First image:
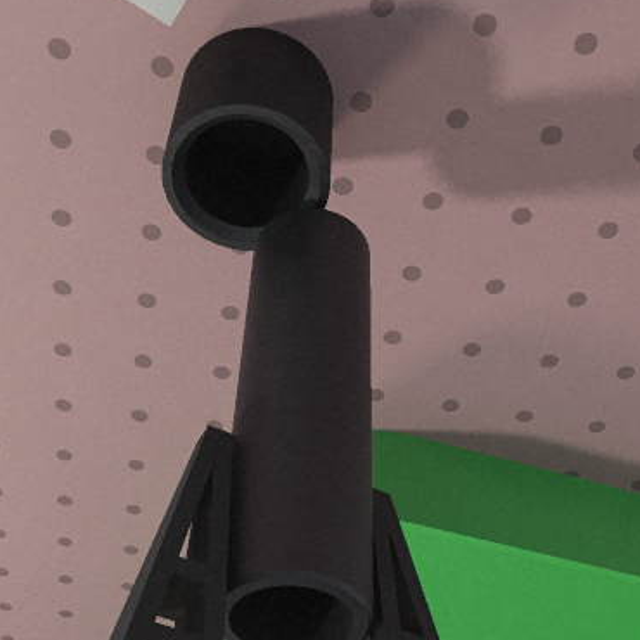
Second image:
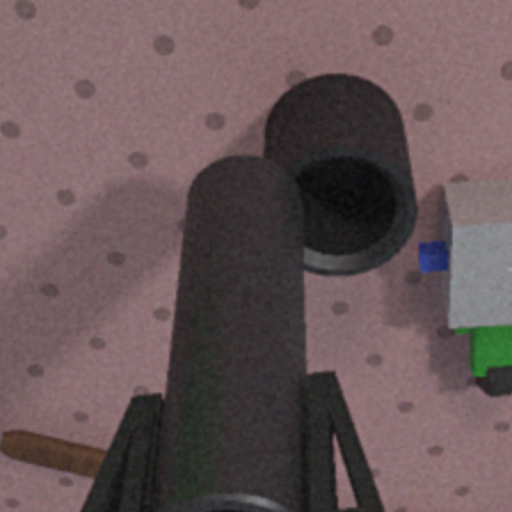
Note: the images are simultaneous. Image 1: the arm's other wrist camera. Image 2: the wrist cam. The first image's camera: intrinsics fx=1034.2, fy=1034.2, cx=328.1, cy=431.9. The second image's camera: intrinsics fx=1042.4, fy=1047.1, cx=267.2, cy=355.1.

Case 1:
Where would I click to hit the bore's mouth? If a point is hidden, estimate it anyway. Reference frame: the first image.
(246, 181)
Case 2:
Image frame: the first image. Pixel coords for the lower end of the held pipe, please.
(311, 257)
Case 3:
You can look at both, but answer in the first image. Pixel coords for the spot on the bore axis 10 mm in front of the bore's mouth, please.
(241, 215)
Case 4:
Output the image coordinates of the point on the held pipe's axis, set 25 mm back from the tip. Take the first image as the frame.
(306, 348)
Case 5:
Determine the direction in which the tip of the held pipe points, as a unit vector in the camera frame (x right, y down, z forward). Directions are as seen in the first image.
[0.02, -0.72, 0.69]
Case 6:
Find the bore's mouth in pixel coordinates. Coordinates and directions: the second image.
(339, 215)
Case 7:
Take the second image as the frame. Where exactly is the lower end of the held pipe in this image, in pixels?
(244, 204)
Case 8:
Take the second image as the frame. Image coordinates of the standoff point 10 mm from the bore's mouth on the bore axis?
(342, 247)
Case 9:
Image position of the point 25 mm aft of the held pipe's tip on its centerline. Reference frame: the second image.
(240, 290)
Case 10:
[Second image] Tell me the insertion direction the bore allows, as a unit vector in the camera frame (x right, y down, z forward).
[0.01, -0.68, 0.74]
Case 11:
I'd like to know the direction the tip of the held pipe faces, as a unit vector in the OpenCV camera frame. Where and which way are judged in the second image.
[0.01, -0.68, 0.74]
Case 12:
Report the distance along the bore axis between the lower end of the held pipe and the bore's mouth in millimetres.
2 mm
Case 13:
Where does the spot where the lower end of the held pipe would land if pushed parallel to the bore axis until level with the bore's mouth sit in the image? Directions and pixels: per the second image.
(244, 198)
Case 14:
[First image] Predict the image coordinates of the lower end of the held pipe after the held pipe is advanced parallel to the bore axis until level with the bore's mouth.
(312, 250)
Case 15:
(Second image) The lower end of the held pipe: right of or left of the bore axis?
left
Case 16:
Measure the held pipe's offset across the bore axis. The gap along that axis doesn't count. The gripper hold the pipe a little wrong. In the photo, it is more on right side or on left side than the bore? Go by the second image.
Left side
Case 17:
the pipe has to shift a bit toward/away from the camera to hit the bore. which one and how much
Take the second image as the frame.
away, 4 mm
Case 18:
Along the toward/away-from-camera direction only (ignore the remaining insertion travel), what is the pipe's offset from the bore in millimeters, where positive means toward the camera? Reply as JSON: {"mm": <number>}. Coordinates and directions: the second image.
{"mm": 4}
